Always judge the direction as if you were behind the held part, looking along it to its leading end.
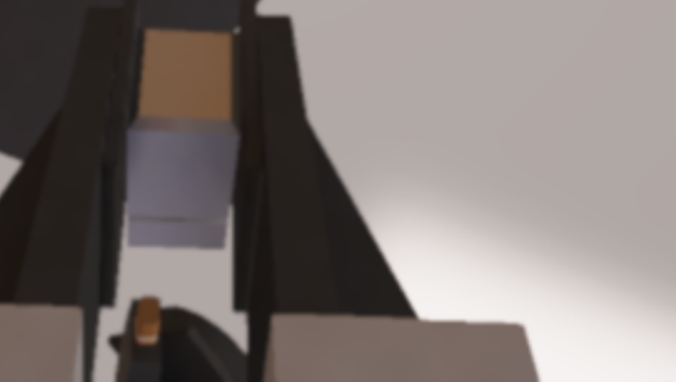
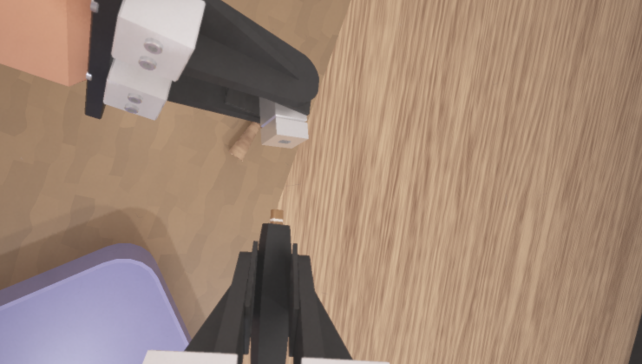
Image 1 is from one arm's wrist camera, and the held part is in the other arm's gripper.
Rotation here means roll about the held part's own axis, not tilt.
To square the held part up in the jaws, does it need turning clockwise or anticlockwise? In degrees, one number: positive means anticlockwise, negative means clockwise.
31.8

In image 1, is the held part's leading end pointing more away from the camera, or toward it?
Toward

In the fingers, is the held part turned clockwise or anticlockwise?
Clockwise
